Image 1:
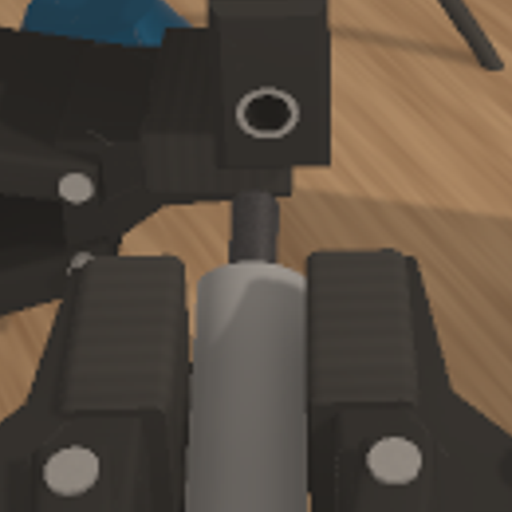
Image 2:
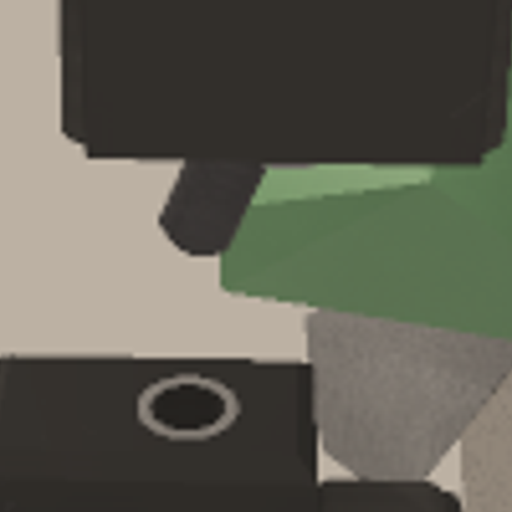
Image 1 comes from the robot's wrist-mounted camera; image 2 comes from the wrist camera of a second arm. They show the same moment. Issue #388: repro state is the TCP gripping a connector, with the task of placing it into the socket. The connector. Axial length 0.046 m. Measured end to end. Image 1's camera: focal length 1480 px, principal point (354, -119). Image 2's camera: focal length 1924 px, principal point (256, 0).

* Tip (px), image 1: (255, 197)
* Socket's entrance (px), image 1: (267, 113)
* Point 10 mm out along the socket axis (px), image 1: (266, 165)
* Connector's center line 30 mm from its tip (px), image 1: (247, 463)
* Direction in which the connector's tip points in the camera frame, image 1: [-0.02, -0.76, 0.65]
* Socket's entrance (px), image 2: (187, 407)
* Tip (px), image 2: (190, 239)
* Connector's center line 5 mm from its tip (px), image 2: (216, 184)
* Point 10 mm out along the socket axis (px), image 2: (188, 296)
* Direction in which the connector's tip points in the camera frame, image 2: [-0.38, 0.83, 0.41]
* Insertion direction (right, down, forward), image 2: [-0.02, 0.91, 0.42]
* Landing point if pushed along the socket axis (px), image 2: (189, 417)
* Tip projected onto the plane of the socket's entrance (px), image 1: (258, 115)
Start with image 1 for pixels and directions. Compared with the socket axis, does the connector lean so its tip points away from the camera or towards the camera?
Towards
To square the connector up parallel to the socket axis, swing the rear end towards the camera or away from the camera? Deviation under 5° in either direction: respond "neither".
Towards
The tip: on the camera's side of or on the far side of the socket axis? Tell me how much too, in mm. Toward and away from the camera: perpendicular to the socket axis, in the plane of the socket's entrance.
Far side, 0.2 mm
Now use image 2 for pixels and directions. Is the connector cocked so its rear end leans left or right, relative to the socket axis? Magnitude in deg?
Right, 21°
